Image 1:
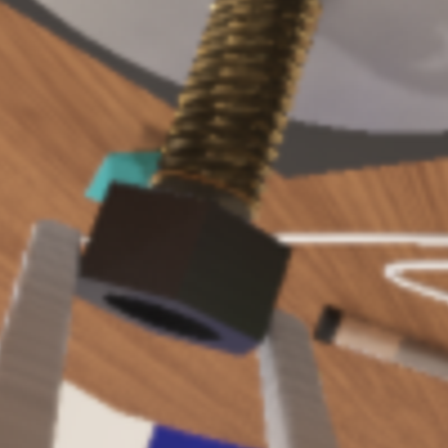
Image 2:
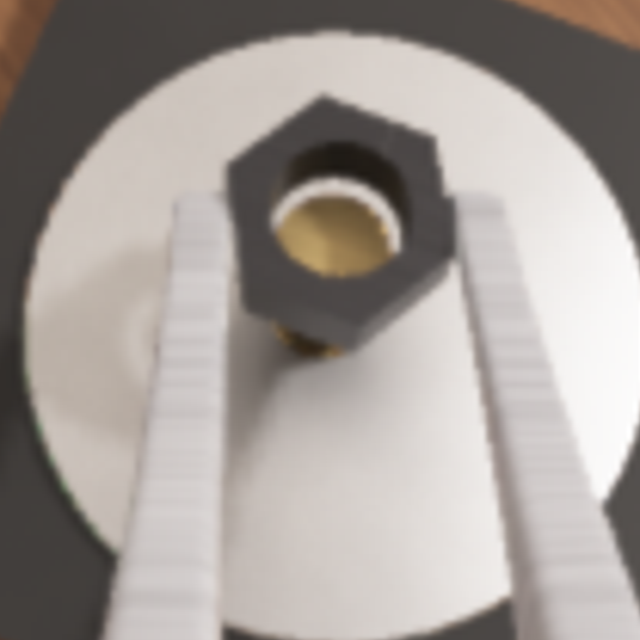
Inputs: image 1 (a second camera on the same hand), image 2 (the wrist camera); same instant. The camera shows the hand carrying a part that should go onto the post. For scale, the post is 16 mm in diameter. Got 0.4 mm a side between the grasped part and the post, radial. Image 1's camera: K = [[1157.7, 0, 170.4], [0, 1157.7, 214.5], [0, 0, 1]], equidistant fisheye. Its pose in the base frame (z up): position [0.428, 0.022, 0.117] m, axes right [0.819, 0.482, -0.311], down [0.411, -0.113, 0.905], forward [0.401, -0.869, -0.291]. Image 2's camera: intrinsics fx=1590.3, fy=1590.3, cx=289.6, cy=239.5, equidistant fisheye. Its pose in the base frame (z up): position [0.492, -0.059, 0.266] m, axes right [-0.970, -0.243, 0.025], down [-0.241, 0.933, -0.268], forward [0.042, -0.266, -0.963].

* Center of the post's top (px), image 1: [202, 202]
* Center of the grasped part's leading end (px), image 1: [195, 225]
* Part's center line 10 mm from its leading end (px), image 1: [170, 293]
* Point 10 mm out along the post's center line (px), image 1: [180, 269]
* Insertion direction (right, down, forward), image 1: [0.31, -0.90, 0.29]
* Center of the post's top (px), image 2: [333, 249]
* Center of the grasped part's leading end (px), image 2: [334, 242]
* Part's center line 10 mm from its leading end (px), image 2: [339, 217]
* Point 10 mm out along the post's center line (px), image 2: [337, 228]
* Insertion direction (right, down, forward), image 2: [-0.02, 0.27, 0.96]
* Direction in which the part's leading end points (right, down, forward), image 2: [-0.03, 0.30, 0.95]
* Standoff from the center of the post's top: 3.4 mm
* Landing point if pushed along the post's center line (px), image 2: [333, 249]
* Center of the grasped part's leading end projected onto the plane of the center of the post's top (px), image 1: [202, 202]
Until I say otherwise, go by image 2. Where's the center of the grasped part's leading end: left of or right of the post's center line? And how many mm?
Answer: 0.0 mm
